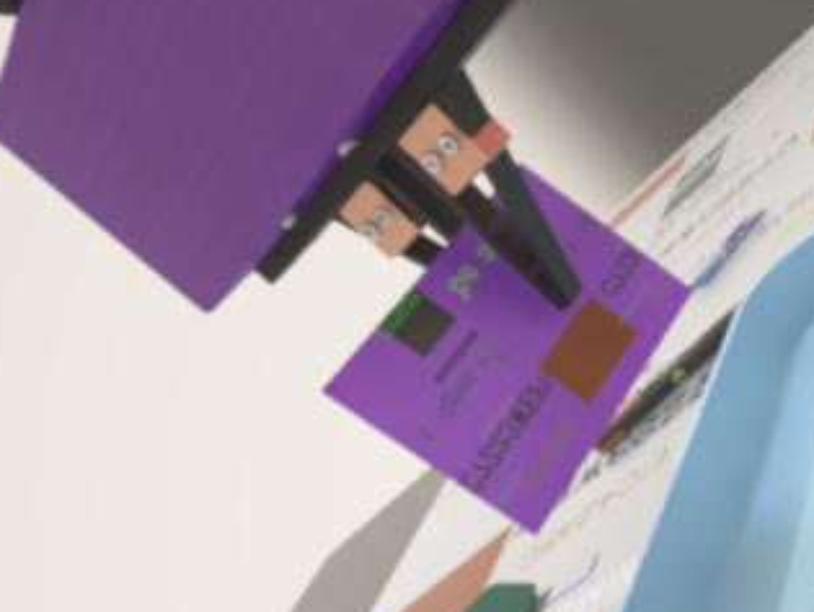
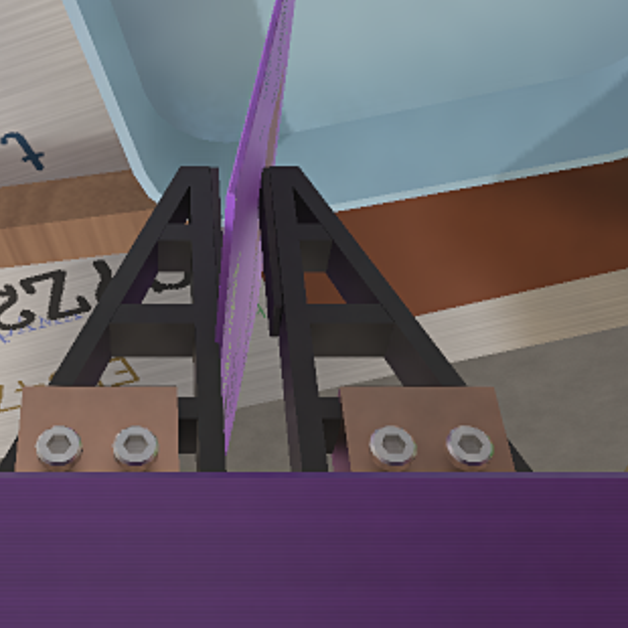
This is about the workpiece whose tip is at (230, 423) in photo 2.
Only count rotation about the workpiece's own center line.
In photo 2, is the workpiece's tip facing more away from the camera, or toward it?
away
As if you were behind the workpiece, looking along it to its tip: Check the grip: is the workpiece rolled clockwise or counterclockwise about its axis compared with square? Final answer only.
clockwise
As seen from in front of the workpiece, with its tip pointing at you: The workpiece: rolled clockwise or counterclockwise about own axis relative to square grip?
counterclockwise
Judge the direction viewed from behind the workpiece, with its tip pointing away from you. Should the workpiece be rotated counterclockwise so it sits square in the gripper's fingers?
yes
